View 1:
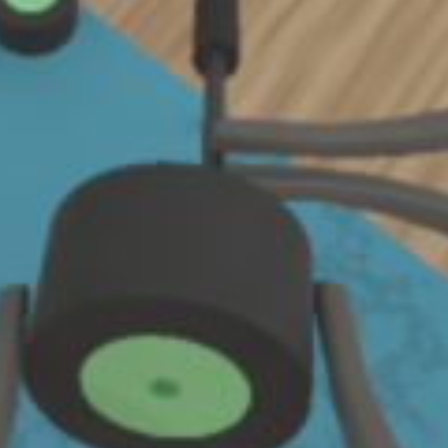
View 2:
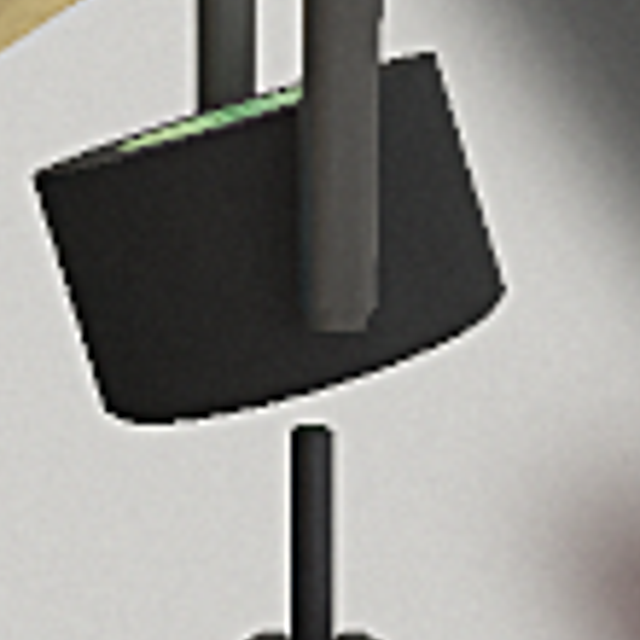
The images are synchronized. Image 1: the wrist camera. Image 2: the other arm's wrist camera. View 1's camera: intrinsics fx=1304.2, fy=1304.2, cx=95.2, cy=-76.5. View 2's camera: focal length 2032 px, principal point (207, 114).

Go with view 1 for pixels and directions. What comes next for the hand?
Swing the held roller's tail end 2° to the right and 16° toward the viewer, pivoting on its leading end. Shift the held roller 3.8 mm to the right. Then guide it straight on.
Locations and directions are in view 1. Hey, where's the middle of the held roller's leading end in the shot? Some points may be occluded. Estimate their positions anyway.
(179, 248)
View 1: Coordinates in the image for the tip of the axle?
(211, 229)
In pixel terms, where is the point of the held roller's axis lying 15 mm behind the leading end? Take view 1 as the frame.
(168, 351)
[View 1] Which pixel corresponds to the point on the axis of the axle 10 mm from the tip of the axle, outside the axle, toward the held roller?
(209, 276)
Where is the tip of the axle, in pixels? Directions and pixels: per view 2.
(311, 429)
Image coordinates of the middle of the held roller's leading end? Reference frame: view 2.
(306, 354)
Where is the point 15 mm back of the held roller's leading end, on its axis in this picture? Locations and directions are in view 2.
(251, 173)
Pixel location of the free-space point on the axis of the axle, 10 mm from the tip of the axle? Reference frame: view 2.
(310, 301)
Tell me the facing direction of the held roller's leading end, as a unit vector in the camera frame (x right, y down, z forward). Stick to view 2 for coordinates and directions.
[0.29, 0.96, 0.05]
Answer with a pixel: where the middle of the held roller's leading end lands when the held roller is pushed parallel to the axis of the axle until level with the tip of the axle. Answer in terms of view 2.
(306, 419)
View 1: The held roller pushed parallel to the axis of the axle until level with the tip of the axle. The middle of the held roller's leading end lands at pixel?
(181, 224)
